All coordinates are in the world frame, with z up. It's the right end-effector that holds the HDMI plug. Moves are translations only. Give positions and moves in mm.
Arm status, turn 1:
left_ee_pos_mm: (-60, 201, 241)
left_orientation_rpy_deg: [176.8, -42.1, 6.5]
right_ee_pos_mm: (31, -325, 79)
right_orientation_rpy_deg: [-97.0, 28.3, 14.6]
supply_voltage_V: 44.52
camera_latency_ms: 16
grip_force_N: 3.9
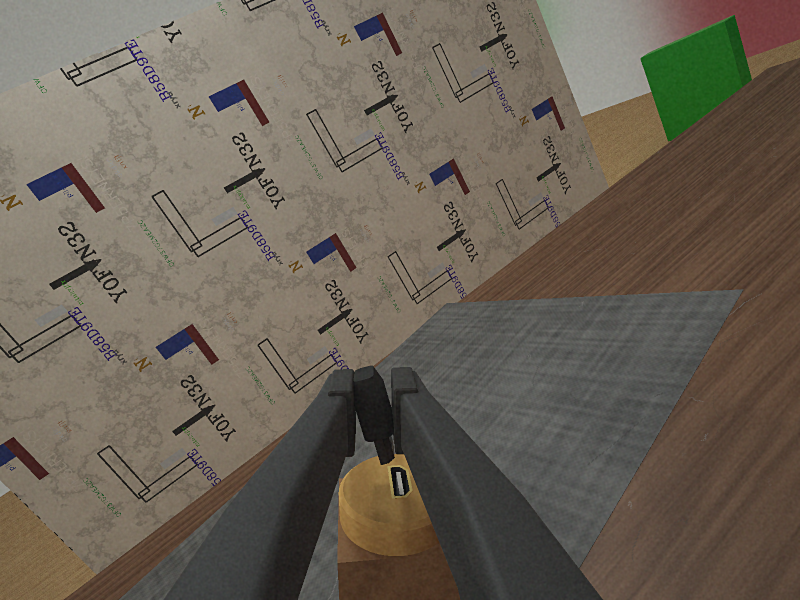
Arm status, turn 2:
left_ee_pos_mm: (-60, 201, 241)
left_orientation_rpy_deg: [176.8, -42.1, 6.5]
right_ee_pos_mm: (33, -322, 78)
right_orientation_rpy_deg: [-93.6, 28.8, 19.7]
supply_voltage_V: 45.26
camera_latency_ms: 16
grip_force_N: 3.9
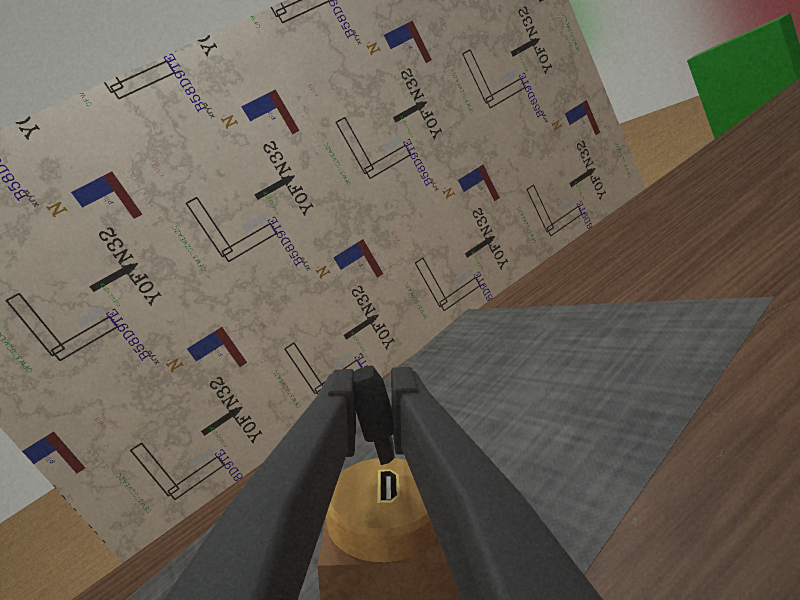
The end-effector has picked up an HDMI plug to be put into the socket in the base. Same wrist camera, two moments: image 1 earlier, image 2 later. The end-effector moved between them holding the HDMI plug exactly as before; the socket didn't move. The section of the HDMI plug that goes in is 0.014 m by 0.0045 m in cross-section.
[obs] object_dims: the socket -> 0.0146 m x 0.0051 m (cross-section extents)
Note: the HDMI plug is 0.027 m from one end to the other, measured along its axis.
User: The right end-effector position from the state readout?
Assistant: (33, -322, 78)
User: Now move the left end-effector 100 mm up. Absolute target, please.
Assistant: (-60, 201, 341)
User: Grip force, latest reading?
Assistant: 3.9 N
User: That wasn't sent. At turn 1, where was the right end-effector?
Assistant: (31, -325, 79)
